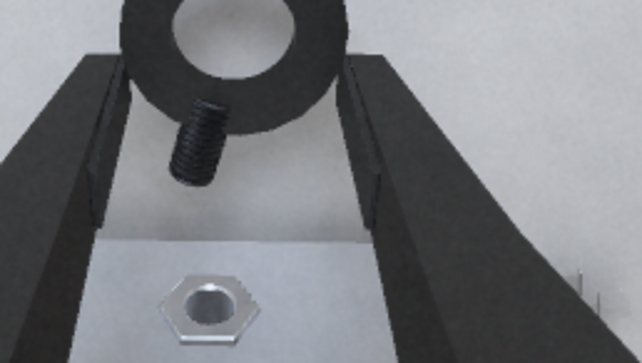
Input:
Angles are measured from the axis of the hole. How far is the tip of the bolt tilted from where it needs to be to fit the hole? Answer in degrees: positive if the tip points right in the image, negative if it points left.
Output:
-15°
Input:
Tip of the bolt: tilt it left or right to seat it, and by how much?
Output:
Right by 15°
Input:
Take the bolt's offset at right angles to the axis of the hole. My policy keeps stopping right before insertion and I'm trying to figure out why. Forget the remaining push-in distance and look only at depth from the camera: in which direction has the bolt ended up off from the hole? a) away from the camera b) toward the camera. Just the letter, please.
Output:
a
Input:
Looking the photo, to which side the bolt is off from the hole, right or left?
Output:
Left
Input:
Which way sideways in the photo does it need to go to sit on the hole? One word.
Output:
right
